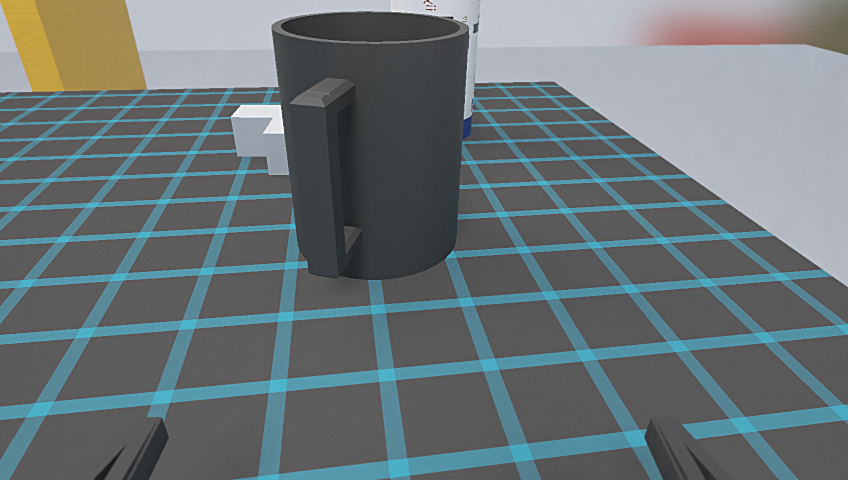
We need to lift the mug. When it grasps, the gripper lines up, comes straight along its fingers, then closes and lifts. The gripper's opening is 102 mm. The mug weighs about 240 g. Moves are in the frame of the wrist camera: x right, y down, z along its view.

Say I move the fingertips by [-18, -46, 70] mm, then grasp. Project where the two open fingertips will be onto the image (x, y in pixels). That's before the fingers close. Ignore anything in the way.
[214, 221] and [508, 224]

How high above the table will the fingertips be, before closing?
45 mm

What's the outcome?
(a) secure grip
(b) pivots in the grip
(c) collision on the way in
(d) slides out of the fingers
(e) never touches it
e
